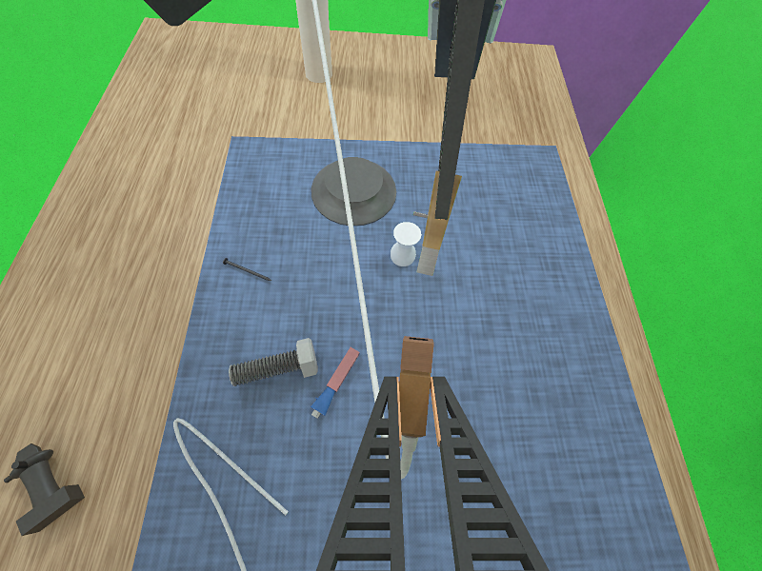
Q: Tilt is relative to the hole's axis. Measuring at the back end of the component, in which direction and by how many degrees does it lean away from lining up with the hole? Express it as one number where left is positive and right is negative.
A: -8°

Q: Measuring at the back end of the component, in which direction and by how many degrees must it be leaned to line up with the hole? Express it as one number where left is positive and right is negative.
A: +8°

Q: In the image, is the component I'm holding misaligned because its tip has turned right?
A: No

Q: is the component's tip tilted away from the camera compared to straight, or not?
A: yes

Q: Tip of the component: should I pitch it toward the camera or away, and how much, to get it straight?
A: Toward, 13°

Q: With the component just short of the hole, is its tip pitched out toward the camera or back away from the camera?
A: Back away from the camera
